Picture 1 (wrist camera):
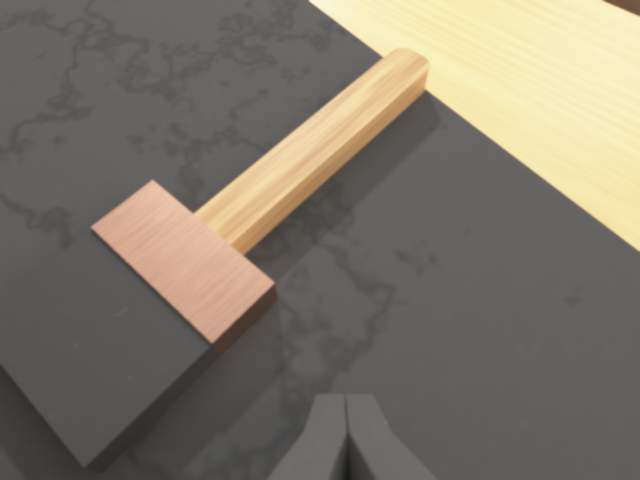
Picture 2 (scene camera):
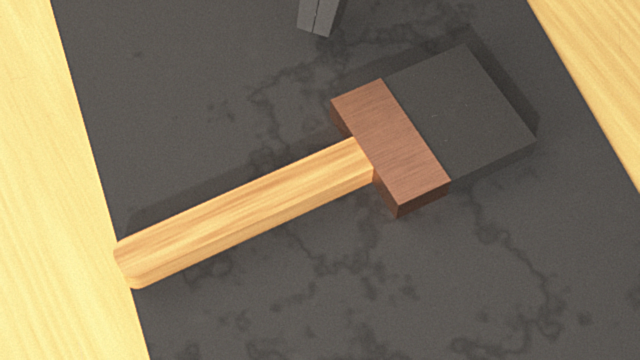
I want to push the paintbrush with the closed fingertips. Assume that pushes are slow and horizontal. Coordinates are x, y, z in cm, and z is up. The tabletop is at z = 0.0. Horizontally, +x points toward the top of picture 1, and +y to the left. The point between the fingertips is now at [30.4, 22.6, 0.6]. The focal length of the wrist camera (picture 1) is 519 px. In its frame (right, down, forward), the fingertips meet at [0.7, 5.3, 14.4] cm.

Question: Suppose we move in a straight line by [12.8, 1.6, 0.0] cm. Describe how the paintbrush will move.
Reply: It slides, and turns counterclockwise by about 20° (seen from above).
